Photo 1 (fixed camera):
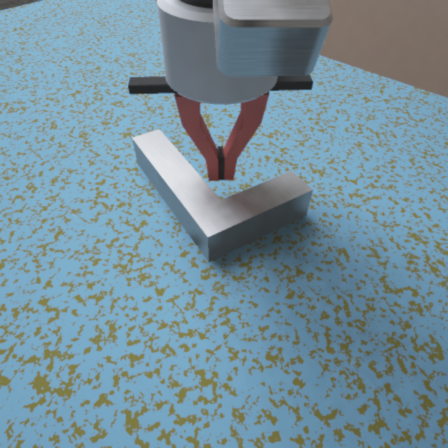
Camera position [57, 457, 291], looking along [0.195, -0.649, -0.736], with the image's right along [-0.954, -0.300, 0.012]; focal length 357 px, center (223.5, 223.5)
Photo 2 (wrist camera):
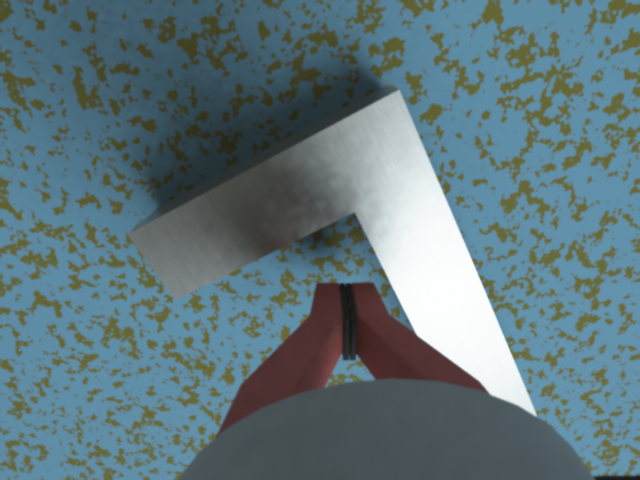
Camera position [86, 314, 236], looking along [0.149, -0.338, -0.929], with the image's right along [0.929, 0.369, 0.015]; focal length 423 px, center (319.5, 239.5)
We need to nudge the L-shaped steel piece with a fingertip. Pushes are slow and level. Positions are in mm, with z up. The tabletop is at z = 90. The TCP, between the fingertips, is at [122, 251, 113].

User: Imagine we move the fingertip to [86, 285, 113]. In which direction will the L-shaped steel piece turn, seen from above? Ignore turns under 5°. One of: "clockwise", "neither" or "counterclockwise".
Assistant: clockwise
